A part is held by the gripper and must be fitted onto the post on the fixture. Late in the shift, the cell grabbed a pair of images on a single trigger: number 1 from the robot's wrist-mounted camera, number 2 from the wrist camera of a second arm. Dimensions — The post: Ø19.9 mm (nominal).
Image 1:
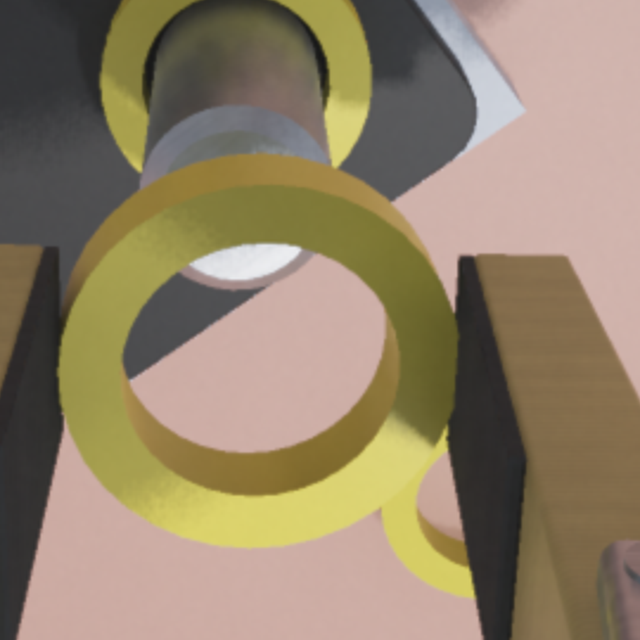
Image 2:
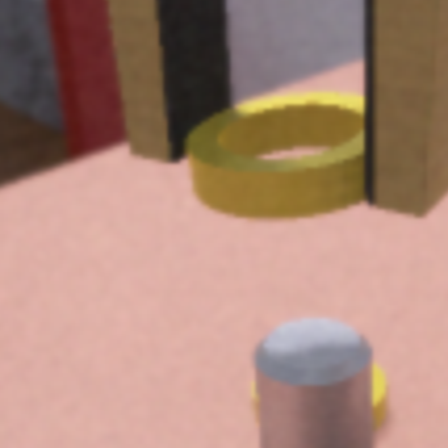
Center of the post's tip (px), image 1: [237, 206]
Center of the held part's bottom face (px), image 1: [252, 334]
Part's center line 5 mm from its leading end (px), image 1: [257, 359]
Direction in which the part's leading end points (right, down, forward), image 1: [-0.05, -0.40, 0.92]
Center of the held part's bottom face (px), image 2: [297, 175]
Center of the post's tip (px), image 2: [312, 342]
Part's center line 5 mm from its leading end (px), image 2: [293, 146]
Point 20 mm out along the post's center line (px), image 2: [306, 236]
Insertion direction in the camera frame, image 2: [0.05, 0.87, 0.50]
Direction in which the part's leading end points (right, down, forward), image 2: [0.12, 0.88, 0.47]
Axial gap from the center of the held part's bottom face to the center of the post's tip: 30 mm
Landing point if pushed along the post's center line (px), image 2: [306, 340]
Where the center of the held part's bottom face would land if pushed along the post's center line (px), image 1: [248, 207]
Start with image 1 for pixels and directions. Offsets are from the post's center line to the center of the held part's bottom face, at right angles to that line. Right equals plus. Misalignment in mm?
1 mm
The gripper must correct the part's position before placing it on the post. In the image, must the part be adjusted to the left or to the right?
To the left
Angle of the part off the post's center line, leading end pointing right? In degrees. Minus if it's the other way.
-4
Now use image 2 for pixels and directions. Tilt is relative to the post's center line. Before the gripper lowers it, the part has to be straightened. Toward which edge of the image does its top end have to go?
Right
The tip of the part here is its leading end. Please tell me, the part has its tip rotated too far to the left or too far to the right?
Too far to the right.
